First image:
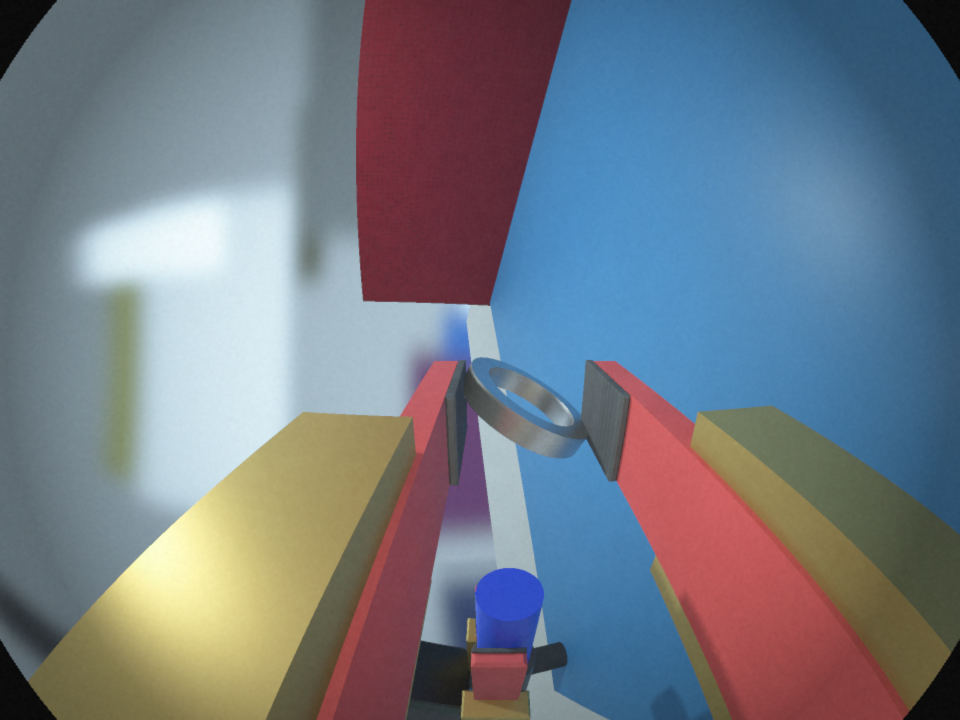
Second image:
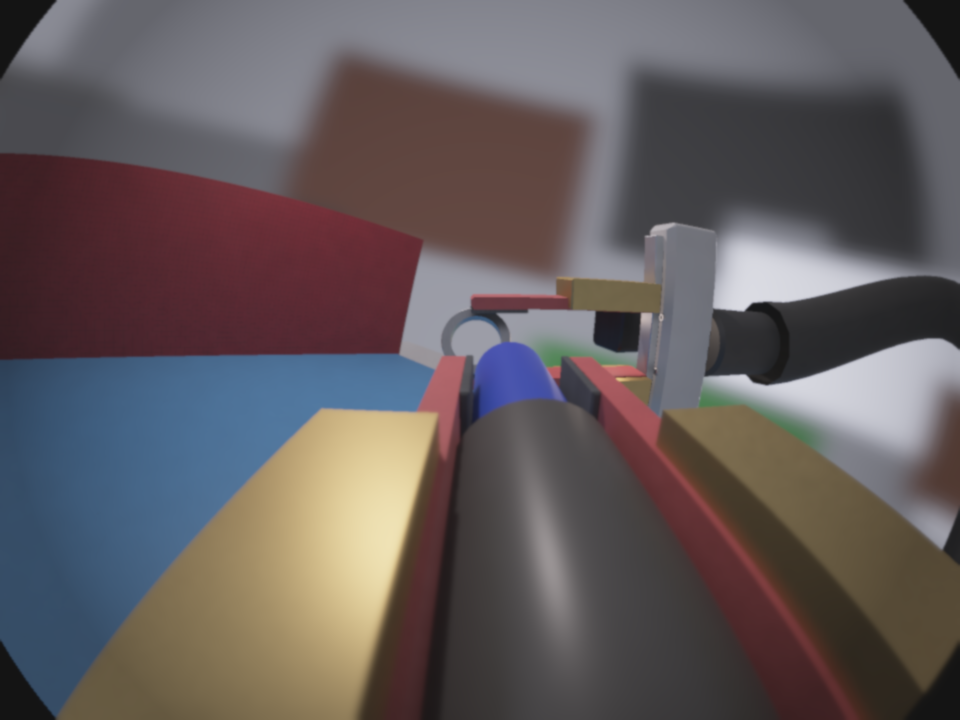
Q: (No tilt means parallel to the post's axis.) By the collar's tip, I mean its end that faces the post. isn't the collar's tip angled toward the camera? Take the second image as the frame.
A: yes
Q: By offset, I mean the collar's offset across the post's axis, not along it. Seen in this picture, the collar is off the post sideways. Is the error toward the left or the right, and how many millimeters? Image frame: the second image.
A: Toward the left, 13.7 mm
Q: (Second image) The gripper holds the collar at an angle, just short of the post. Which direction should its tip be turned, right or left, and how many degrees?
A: Left, 3 degrees
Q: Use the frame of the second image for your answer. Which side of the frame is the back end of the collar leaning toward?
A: Left
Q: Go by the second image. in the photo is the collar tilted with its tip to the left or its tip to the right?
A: right
